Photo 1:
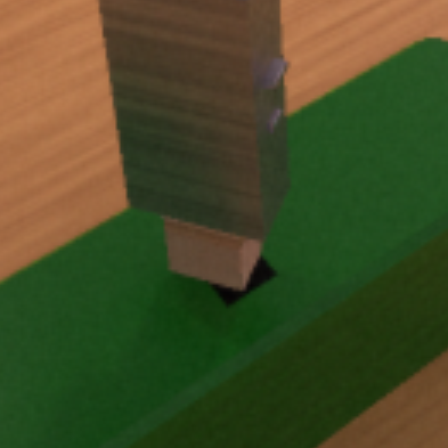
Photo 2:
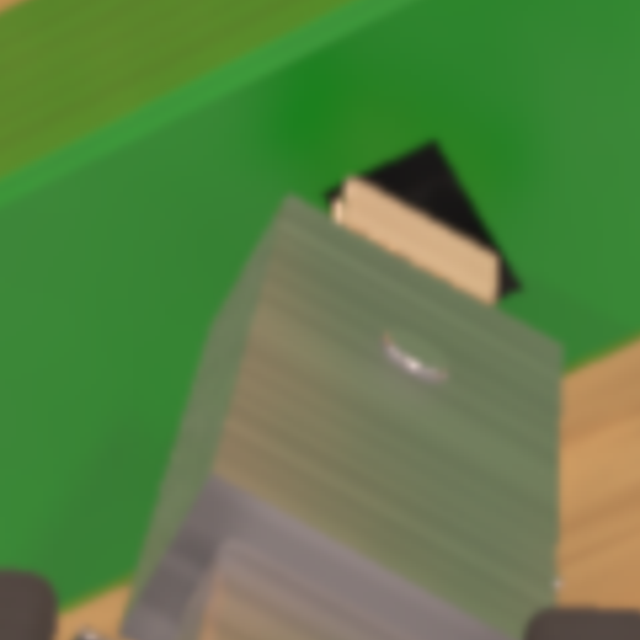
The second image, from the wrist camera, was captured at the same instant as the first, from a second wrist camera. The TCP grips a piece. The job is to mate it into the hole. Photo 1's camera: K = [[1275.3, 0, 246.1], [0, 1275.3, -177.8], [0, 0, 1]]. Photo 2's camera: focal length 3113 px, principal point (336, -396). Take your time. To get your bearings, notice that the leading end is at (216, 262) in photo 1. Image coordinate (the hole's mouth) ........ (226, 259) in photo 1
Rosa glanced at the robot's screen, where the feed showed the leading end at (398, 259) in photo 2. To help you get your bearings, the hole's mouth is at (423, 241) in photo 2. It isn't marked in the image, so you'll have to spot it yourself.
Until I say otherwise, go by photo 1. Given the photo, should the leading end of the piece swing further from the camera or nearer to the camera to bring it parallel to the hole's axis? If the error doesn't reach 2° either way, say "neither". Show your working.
If it were straight, the piece would be seen about 35° from end-on
It's seen about 41° from end-on
Its rear end leans 41 - 35 = 6° further from the camera, so its leading end points nearer to the camera
Answer: Further
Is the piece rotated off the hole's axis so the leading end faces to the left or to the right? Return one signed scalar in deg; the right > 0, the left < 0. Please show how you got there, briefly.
Leading end at (216, 262)
30 mm back along its center line: (195, 57)
If it were straight, that would be at (212, 76)
The difference has a component of 17.1 px to the left
At about 10.07 px/mm, that's 17.1 / 10.07 = 1.7 mm
Its rear end leans asin(1.7 / 30) = 3° that way, so its leading end points to the right
Answer: +3
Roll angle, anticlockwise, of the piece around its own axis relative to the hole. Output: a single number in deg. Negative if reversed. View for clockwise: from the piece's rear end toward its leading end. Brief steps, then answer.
Across its leading end, its midline runs from (182, 252) to (251, 271)
Matched to the hole, that would run from (195, 239) to (238, 286)
So it's rolled about 33° anticlockwise
Answer: +33
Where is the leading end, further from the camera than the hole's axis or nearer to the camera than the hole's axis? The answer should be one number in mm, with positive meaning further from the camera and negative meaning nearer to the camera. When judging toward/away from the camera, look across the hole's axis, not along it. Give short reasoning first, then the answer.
Photo 1: leading end at (216, 262), hole at (226, 259)
Photo 2: leading end at (398, 259), hole at (423, 241)
Let g be the gap along the axis, d the offset away from photo 1's camera, and s the offset to the right in photo 1
s ≈ -1.2 mm
In photo 1 it looks -0.3 mm out along the axis: 0.58 g + 0.82 d + 0.01 s = -0.3
In photo 2 it looks 1.0 mm out along the axis: 0.45 g - 0.89 d + 0.08 s = 1.0
Solving: g = 0.7 mm, d = -0.9 mm
Answer: -0.9
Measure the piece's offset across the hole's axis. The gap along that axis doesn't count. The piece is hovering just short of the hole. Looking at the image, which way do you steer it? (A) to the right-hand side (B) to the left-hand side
A
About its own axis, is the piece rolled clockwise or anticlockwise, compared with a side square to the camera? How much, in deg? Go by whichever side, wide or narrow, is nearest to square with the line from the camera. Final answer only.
27° clockwise
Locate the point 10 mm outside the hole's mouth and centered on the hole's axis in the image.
(226, 202)
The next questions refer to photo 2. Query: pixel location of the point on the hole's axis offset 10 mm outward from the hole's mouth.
(421, 332)
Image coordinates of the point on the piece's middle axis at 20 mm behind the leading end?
(373, 416)
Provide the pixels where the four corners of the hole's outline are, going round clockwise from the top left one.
(320, 193), (435, 136), (524, 289), (411, 343)
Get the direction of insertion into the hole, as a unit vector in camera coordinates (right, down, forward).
[0.03, -0.26, 0.97]
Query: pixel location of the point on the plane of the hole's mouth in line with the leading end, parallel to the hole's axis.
(399, 253)
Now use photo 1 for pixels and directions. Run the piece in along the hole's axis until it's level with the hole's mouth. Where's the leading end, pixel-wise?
(216, 266)
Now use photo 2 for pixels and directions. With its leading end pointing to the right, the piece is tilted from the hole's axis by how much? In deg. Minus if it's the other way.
+3
